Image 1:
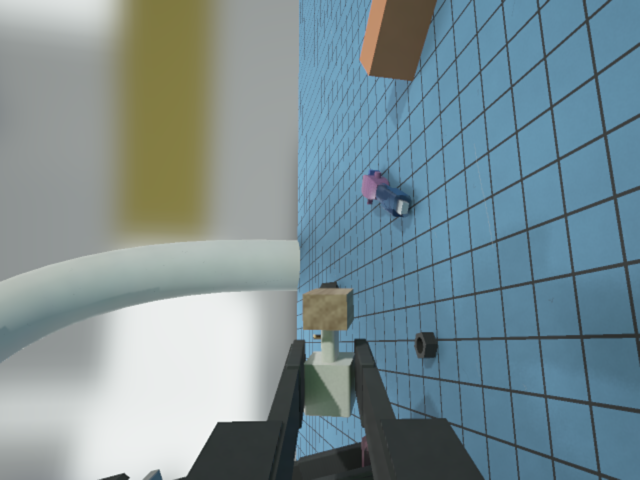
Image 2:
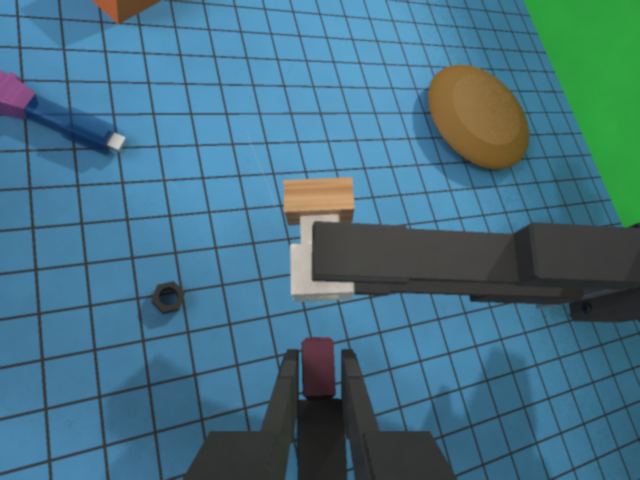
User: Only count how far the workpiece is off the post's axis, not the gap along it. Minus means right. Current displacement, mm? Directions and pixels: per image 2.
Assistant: -2.9 mm
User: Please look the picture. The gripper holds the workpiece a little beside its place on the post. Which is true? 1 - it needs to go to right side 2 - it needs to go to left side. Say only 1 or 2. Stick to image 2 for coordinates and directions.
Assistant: 2
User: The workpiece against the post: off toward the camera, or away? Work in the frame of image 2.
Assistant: toward the camera
